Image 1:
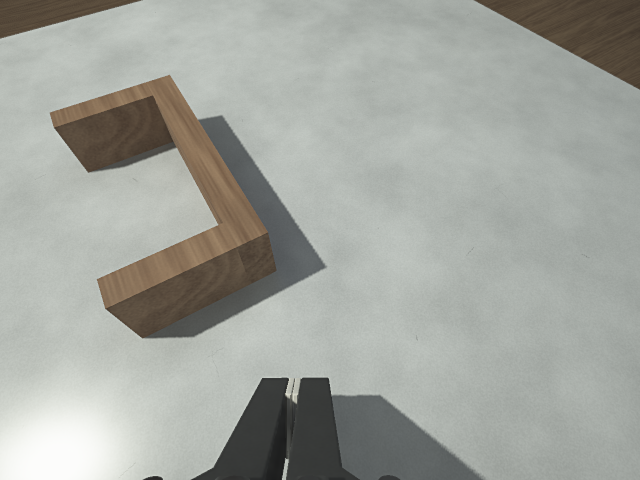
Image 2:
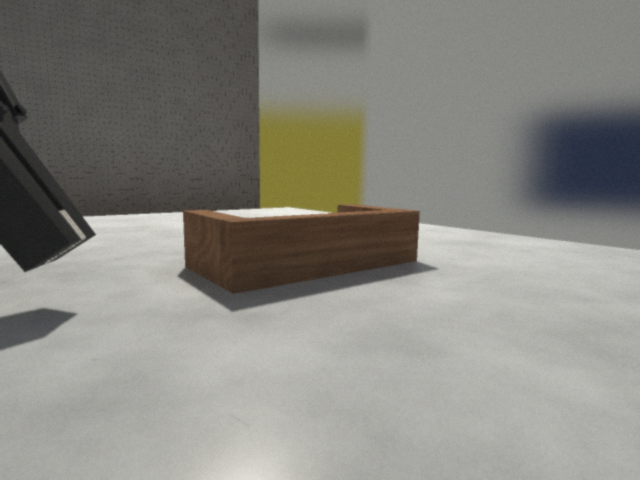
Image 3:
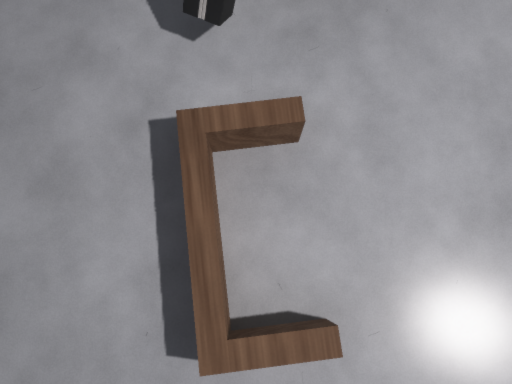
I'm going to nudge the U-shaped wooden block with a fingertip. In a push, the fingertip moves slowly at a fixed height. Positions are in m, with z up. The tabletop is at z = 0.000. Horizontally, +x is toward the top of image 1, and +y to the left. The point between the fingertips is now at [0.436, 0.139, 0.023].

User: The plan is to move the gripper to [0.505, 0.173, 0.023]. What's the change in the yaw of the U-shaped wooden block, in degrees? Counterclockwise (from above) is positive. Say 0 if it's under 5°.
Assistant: 0
